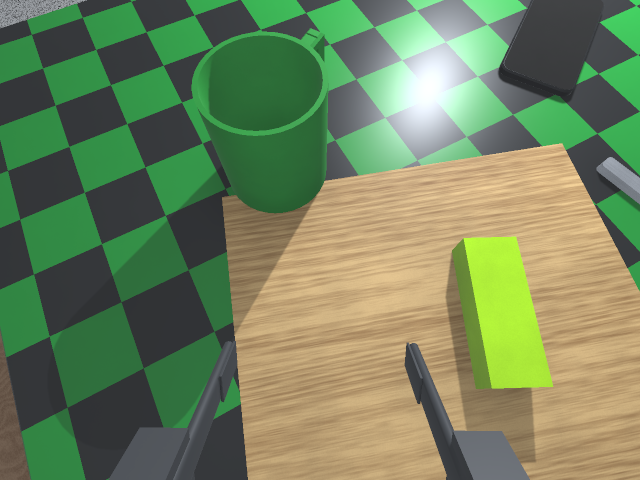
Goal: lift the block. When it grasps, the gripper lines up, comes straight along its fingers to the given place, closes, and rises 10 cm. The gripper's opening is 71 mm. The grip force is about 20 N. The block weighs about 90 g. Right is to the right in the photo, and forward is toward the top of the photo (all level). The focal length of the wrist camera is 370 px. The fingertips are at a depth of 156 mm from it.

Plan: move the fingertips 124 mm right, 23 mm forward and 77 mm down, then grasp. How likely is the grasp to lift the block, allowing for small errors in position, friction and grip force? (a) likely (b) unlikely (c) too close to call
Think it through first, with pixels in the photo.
Open fingertips: (460, 326) and (571, 327)
Their height above the table: 34 mm
Way in: clear.
Between the pads: nothing. They close 6 mm short of it.
Answer: b
